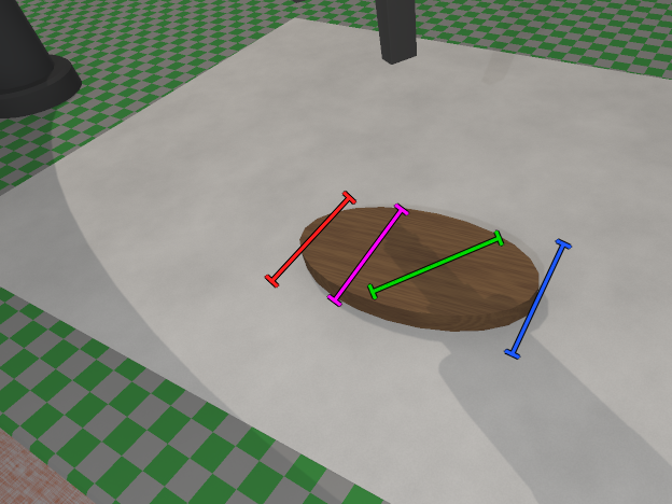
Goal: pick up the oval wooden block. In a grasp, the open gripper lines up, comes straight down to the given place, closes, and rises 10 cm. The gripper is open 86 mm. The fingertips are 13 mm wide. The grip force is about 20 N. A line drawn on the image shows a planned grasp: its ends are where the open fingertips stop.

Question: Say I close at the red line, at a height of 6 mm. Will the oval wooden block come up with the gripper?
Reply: No.
